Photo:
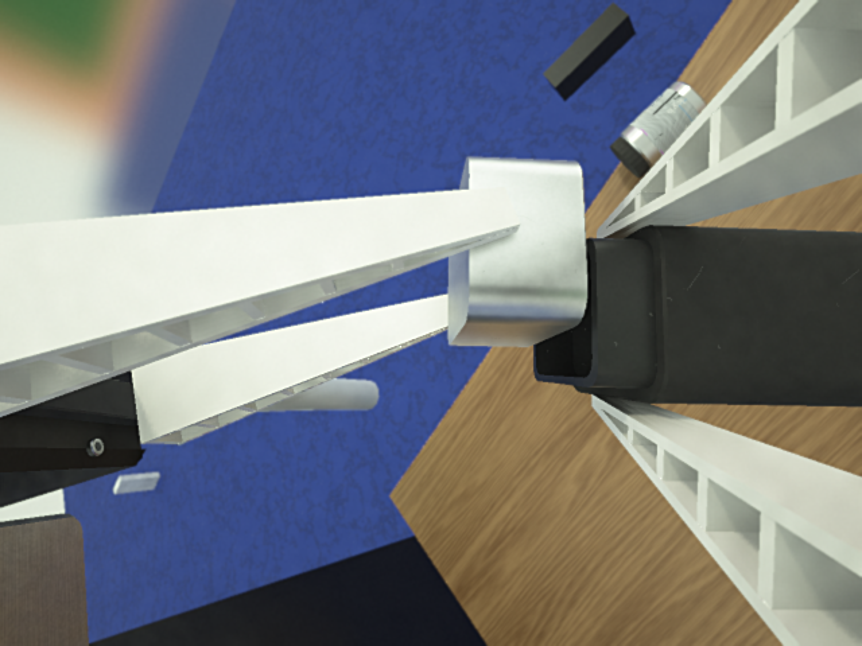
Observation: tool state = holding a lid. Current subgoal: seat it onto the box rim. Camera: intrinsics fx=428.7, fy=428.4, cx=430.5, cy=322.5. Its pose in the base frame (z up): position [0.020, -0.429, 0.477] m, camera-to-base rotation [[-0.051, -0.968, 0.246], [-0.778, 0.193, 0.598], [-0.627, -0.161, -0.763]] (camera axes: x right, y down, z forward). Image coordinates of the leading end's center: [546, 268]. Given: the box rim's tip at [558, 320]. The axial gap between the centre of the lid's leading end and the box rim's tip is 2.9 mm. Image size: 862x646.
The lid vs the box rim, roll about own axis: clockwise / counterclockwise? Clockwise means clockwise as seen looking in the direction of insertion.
Counterclockwise

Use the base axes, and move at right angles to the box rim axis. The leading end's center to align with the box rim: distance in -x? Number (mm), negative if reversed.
14.9

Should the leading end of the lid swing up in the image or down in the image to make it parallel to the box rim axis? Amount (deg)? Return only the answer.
0.0°
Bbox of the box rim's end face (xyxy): [532, 231, 598, 388]

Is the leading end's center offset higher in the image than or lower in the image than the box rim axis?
Higher

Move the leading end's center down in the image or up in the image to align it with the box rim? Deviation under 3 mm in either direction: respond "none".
Down

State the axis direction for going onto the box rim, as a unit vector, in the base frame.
[-0.06, -0.75, -0.66]

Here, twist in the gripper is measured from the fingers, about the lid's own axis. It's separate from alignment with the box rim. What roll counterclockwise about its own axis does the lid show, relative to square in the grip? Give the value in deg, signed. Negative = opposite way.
-7.0

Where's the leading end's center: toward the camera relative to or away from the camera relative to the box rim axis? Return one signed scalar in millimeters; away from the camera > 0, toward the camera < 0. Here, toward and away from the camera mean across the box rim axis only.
3.5

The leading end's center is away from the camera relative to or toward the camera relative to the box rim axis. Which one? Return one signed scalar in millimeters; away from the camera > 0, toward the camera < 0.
3.5

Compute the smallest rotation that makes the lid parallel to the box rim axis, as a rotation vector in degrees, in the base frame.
[0, 0, 0]

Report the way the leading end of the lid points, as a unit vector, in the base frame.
[-0.06, -0.75, -0.66]
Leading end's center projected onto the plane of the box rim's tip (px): [556, 268]

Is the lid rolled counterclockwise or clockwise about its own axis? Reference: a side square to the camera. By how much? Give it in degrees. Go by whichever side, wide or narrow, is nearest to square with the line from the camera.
Counterclockwise, 17.6°
